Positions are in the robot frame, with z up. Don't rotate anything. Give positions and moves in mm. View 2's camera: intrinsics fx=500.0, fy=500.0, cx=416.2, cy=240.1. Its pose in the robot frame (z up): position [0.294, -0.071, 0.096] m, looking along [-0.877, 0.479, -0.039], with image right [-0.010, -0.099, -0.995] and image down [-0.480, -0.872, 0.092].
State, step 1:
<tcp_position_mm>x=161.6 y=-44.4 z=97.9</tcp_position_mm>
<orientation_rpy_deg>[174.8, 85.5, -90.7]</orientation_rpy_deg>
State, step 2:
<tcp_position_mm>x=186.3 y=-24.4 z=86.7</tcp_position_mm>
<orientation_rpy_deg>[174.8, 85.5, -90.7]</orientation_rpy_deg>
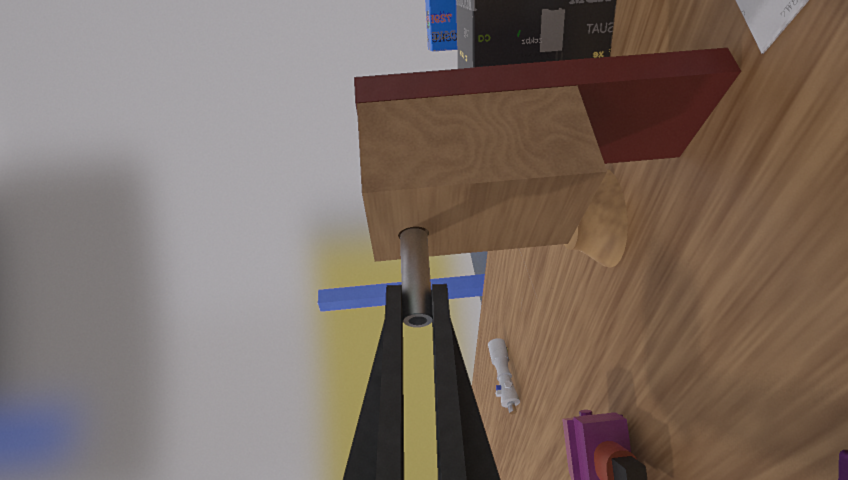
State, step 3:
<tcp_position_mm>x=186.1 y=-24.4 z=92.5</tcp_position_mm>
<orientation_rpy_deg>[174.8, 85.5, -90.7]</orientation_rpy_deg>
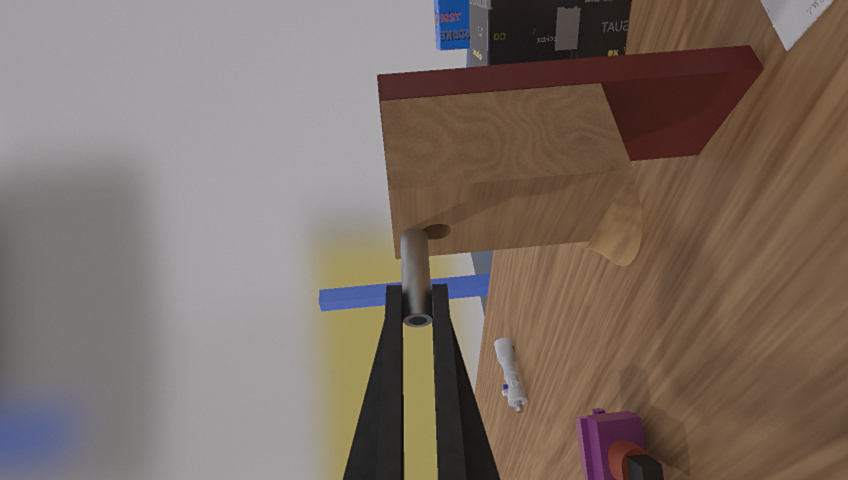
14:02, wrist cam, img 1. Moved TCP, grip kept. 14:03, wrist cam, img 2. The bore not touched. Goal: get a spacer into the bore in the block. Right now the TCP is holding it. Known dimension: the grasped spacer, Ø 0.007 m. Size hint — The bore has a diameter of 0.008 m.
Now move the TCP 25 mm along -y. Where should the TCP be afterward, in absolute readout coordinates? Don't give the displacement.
x=186.1 y=-49.4 z=92.5

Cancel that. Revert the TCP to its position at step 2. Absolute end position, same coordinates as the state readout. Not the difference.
x=186.3 y=-24.4 z=86.7
